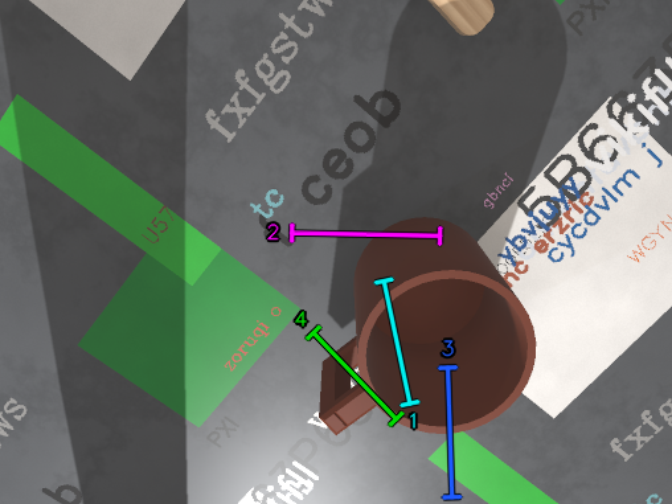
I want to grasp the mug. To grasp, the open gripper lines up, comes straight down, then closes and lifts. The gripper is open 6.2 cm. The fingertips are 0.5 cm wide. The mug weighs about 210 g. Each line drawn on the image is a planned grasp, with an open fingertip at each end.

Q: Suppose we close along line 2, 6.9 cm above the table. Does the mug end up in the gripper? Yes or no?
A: No
